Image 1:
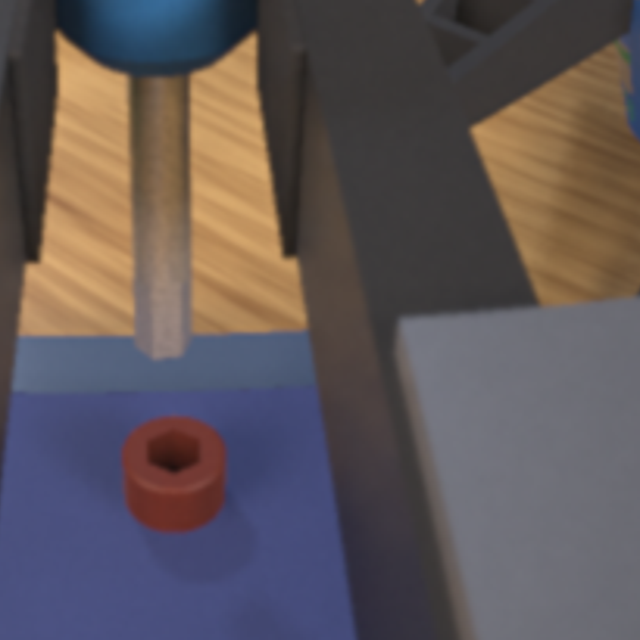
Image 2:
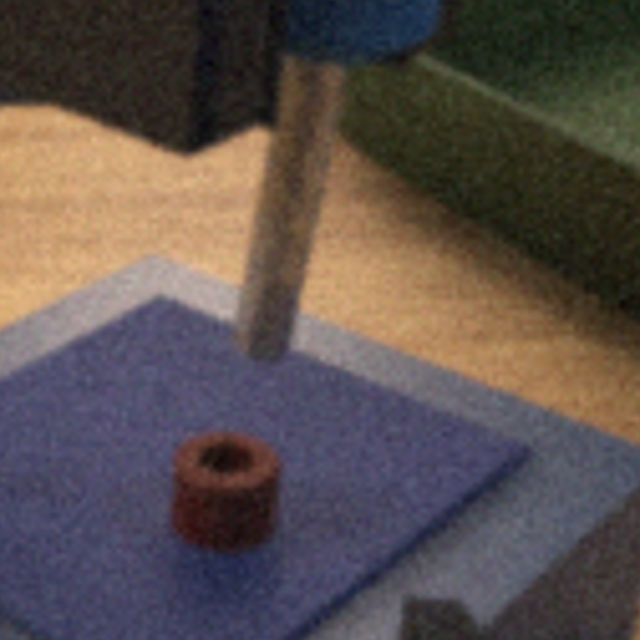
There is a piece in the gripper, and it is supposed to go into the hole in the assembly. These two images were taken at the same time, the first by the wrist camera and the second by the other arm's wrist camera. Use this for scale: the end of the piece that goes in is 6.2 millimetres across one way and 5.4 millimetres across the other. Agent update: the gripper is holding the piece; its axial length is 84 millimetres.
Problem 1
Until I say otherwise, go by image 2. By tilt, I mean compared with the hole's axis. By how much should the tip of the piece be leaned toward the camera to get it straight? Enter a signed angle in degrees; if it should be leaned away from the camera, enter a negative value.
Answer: 5°
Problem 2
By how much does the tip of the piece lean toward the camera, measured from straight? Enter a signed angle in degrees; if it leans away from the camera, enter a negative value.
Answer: -5°
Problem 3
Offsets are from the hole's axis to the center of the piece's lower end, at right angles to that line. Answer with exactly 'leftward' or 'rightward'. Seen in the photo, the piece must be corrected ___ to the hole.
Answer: leftward
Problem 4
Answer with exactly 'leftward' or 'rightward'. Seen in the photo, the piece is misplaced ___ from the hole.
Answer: rightward
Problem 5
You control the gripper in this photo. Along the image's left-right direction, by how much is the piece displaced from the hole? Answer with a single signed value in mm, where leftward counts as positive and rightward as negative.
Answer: -3.1 mm
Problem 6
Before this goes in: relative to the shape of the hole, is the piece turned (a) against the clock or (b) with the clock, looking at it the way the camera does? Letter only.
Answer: b
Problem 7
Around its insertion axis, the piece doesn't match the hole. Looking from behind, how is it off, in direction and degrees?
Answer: Clockwise by 21°
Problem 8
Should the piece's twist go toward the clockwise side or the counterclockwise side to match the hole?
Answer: counterclockwise
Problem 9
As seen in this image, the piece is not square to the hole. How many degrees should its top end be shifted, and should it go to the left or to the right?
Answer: 7 degrees, to the left
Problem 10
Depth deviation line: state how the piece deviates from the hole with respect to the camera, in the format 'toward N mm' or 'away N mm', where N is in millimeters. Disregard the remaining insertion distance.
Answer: toward 1.1 mm
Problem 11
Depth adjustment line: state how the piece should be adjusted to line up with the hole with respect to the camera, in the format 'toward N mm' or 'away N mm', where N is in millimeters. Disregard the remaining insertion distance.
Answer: away 1.1 mm
